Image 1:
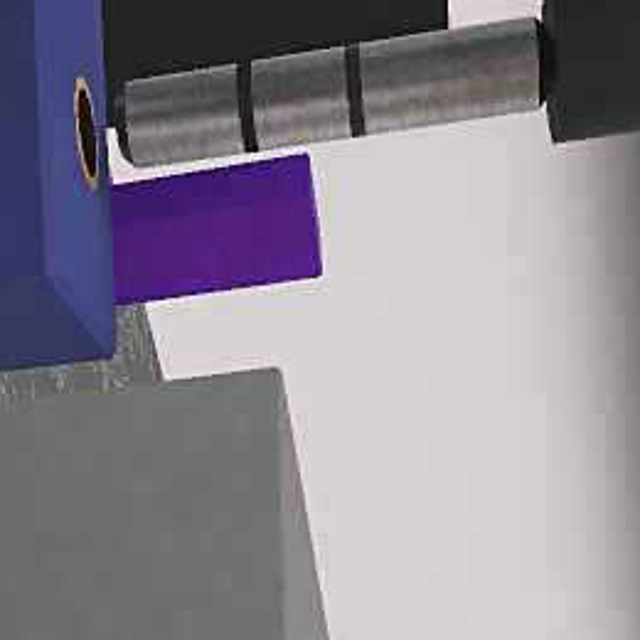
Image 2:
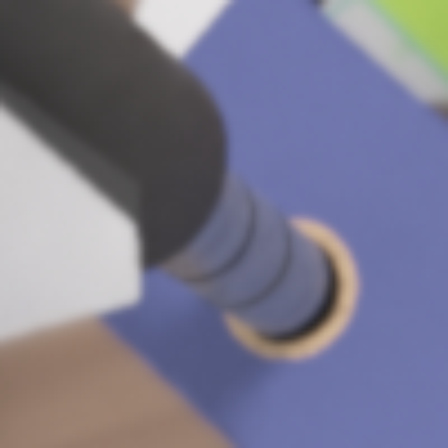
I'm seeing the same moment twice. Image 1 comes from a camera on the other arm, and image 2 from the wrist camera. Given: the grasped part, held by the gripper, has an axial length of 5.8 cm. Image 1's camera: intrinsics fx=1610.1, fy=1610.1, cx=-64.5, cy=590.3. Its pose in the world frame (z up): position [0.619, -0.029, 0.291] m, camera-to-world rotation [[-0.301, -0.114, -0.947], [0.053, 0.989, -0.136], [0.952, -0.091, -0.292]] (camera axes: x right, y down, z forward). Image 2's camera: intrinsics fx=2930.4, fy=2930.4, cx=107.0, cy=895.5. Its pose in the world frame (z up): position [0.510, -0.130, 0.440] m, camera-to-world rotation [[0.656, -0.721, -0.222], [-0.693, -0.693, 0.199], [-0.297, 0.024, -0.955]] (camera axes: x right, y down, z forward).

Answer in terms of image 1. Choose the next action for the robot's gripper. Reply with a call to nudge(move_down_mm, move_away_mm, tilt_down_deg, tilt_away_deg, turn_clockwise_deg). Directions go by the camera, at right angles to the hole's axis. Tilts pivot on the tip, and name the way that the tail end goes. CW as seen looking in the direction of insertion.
nudge(0.0, 0.0, 0, 0, 0)
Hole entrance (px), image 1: (86, 133)
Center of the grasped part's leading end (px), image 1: (120, 127)
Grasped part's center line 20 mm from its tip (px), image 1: (399, 84)
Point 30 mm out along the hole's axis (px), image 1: (510, 66)
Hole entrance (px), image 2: (288, 289)
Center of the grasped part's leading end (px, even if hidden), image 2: (277, 281)
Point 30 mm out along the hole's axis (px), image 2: (134, 175)
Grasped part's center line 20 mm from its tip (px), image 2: (178, 207)
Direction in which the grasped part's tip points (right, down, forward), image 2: [0.31, -0.01, 0.95]
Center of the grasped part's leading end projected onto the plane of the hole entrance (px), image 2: (288, 289)
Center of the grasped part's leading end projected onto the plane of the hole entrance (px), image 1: (86, 132)
